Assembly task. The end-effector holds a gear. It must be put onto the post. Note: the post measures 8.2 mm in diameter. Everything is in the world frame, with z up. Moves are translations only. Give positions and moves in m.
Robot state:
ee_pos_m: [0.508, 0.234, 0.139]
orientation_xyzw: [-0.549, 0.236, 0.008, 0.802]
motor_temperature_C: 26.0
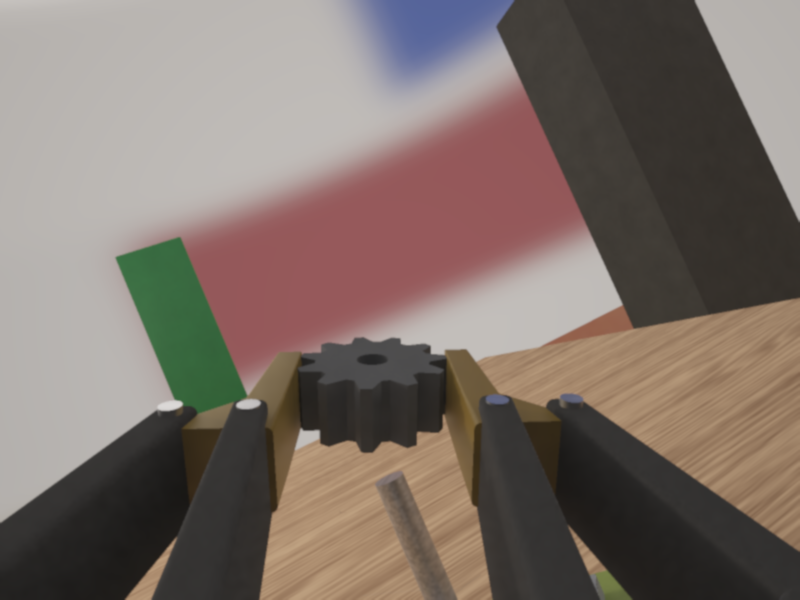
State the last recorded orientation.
[-0.549, 0.236, 0.008, 0.802]
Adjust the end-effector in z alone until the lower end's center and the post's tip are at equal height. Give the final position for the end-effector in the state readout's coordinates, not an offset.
[0.508, 0.234, 0.122]
